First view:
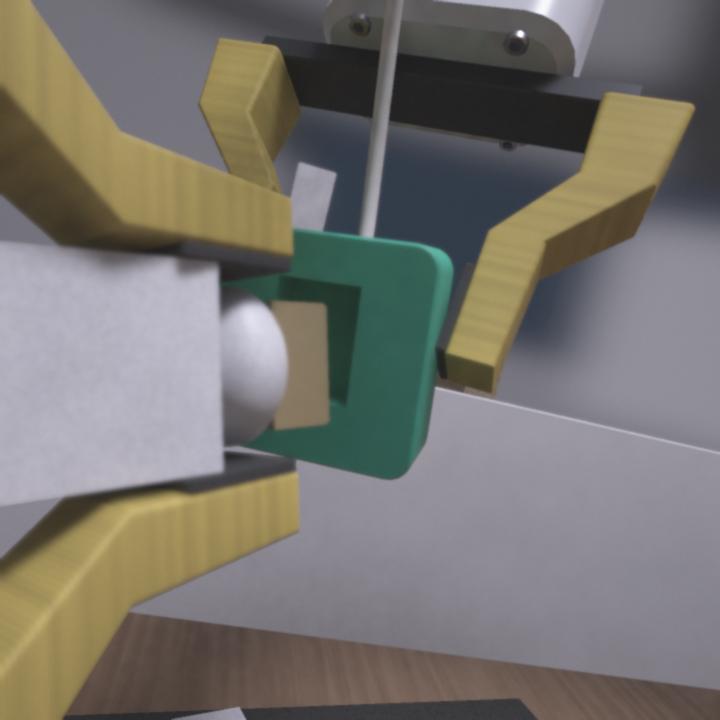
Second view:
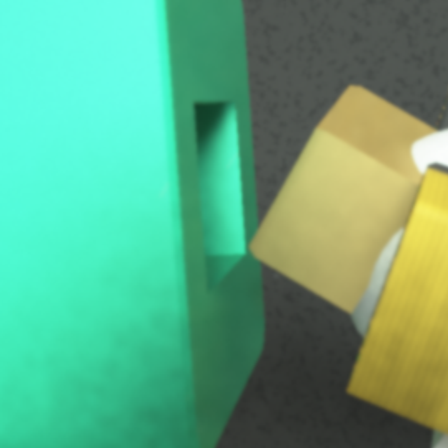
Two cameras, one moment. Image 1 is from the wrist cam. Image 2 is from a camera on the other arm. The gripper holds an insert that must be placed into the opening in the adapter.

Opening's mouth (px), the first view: [312, 341]
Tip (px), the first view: [305, 364]
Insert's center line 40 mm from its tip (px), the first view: [36, 371]
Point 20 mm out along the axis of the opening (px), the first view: [263, 356]
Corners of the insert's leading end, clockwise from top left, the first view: [284, 313], [326, 307], [329, 420], [286, 416]
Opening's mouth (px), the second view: [222, 187]
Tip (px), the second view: [302, 160]
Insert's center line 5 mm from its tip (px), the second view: [350, 188]
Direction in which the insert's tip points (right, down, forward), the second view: [-0.86, -0.51, 0.06]
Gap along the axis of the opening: 7 mm
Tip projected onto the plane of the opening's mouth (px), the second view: [226, 165]
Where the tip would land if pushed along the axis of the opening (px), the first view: [320, 358]
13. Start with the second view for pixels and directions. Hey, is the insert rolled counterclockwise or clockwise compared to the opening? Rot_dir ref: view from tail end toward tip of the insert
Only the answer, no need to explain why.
Counterclockwise
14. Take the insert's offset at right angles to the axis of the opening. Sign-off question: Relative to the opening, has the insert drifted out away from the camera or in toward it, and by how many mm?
Out away from the camera, 3 mm
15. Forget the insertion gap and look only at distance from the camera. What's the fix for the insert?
Move it toward the camera.
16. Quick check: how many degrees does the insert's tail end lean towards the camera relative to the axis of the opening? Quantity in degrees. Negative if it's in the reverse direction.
-3
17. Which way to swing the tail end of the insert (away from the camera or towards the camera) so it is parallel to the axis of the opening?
Towards
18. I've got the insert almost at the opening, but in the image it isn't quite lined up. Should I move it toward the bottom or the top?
bottom
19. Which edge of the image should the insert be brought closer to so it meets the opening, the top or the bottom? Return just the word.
bottom
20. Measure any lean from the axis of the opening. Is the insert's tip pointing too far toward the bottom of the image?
No
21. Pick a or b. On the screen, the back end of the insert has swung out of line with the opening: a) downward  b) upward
a
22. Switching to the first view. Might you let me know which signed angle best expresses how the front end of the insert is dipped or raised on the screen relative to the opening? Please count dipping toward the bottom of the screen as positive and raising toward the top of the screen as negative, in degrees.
+15°
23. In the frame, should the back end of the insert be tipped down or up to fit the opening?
down
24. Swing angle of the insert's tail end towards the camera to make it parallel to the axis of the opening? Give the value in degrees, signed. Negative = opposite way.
31
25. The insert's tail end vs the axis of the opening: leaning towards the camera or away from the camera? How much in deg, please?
Away, 31°
